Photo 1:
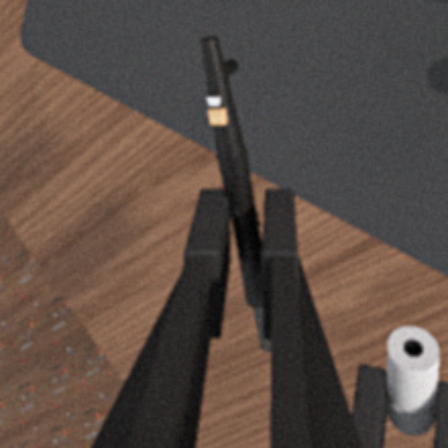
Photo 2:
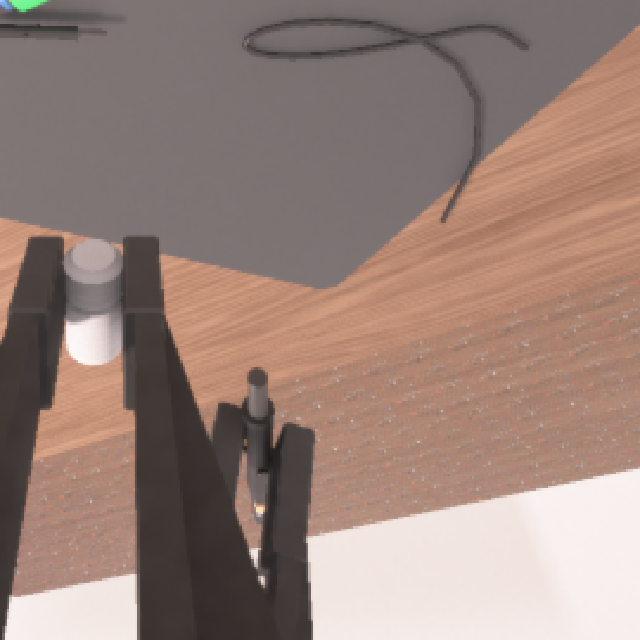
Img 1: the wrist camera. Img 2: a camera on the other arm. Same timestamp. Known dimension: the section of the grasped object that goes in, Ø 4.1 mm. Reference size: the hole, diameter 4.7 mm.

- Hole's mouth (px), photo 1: (413, 348)
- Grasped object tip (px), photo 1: (269, 345)
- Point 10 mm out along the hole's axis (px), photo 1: (414, 316)
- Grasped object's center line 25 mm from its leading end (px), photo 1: (250, 251)
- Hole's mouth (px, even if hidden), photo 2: (94, 340)
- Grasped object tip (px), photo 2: (257, 377)
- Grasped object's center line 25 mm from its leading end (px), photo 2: (258, 434)
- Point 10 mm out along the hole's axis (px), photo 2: (95, 372)
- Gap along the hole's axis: 0.6 mm
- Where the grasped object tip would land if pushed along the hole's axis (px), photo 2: (257, 375)
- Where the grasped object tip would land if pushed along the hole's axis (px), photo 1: (269, 347)
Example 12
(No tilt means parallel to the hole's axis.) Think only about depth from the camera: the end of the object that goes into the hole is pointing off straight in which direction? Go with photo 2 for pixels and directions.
Toward the camera
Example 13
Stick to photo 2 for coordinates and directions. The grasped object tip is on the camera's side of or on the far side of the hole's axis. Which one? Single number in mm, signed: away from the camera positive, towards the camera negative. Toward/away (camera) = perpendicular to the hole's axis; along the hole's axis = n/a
-3.5
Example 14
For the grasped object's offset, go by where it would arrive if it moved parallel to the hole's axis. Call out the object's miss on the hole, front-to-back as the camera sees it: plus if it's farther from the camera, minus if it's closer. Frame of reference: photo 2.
-3.5 mm
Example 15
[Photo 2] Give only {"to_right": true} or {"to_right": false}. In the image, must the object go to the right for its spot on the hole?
{"to_right": false}
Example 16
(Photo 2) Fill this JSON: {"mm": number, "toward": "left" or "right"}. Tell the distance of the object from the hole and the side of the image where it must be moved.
{"mm": 32.7, "toward": "left"}
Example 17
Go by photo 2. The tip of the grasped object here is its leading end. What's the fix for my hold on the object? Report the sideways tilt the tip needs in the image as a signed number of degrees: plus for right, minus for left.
7°
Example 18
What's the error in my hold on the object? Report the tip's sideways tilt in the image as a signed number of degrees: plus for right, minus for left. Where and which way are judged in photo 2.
-7°
